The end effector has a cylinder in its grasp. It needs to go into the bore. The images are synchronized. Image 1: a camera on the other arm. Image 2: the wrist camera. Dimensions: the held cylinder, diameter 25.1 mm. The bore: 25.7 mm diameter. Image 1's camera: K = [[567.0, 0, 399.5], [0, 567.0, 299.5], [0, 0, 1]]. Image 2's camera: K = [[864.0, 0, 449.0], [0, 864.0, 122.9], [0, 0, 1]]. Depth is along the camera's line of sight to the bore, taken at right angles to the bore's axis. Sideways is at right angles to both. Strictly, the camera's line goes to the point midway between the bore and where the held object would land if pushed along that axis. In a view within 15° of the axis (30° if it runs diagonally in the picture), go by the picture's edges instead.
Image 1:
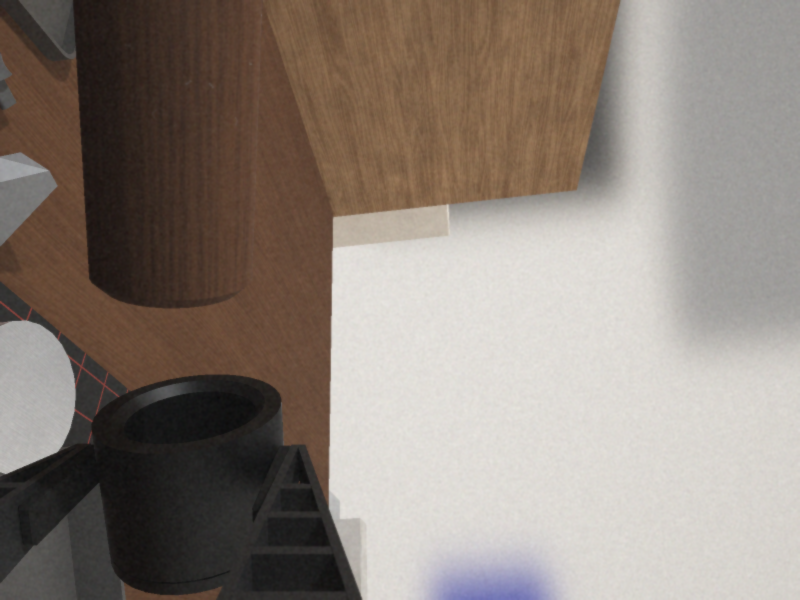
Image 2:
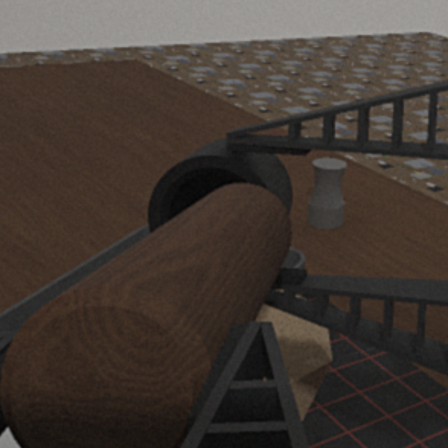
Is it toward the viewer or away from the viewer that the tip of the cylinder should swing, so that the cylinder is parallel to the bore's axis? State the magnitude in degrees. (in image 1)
Toward, 6 degrees
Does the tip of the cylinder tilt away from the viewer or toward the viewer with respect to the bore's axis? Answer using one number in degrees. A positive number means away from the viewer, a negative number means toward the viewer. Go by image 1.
6
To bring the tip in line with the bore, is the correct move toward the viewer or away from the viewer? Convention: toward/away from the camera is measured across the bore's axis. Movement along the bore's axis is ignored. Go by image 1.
Away
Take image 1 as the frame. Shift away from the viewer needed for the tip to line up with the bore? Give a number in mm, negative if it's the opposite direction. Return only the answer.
15.8
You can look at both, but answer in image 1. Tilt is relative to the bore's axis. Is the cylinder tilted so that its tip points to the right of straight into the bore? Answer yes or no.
no
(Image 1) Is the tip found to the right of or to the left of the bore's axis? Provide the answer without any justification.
Left
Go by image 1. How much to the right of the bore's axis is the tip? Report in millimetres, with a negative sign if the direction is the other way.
-0.8
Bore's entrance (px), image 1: [191, 408]
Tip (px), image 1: [174, 286]
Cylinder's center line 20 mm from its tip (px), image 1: [173, 165]
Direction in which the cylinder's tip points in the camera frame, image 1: [-0.12, 0.94, 0.32]
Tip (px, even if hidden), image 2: [242, 231]
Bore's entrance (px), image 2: [212, 217]
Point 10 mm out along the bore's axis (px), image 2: [202, 227]
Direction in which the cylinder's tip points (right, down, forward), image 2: [-0.09, -0.04, 0.99]
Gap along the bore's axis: 29.5 mm
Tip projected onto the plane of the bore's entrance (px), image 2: [265, 203]
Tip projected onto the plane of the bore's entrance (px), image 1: [190, 444]
